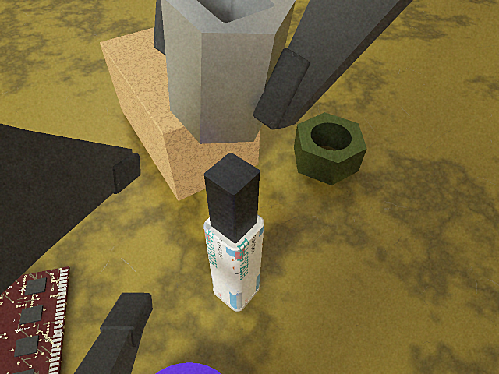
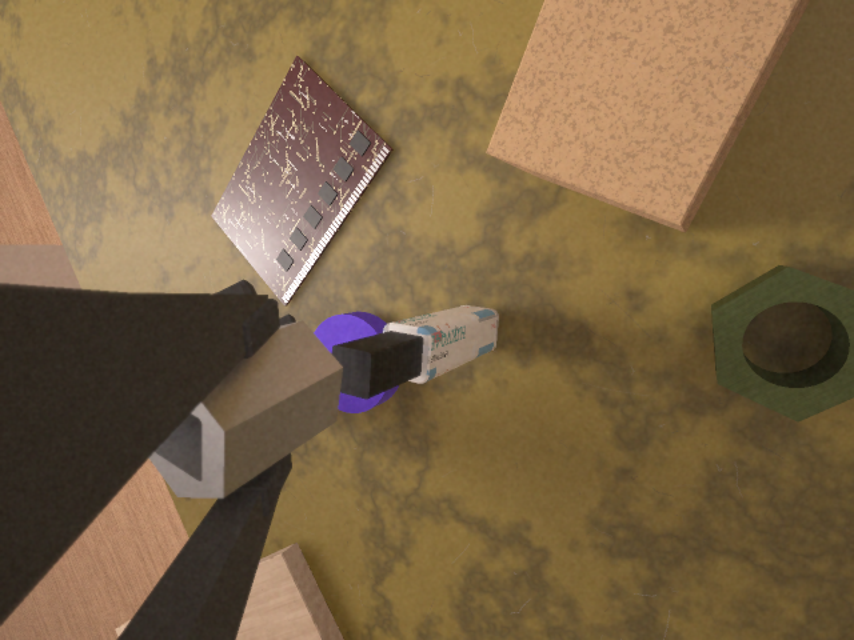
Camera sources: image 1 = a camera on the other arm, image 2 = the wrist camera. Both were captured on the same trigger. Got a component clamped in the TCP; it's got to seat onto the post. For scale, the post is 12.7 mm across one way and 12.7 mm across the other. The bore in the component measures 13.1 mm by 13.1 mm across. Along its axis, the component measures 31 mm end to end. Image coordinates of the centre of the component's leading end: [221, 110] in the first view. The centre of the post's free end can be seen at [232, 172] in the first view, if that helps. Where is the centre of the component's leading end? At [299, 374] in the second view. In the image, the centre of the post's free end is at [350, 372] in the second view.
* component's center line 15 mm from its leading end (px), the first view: [225, 63]
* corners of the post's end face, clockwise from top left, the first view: [202, 174], [230, 151], [261, 170], [233, 195]
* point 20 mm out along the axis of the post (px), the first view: [230, 122]
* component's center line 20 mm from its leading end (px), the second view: [226, 411]
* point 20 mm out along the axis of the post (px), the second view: [297, 390]
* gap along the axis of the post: 2.10 cm
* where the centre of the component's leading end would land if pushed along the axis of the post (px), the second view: [355, 357]
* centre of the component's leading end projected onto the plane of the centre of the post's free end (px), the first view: [224, 163]
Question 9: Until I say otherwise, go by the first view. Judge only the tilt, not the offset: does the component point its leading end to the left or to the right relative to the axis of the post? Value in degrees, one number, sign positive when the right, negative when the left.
-6
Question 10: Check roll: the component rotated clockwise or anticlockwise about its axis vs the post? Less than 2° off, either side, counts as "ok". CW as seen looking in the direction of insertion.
clockwise
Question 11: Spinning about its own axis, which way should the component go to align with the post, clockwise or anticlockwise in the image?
It should go anticlockwise.
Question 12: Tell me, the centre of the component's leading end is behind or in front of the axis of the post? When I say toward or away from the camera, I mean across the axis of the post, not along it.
behind
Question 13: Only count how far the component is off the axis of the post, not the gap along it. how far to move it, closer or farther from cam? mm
closer, 4.0 mm
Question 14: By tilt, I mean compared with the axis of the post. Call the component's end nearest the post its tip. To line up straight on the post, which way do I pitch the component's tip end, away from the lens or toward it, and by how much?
Toward the lens, 6°
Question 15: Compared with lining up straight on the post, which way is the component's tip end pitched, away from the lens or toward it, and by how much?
Away from the lens, 6°
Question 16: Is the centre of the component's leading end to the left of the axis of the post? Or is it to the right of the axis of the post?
left
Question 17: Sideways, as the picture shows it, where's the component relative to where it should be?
Too far left
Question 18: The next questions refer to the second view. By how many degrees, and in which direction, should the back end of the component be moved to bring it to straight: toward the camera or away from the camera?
3°, toward the camera
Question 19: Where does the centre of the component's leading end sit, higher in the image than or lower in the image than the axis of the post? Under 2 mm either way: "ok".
higher
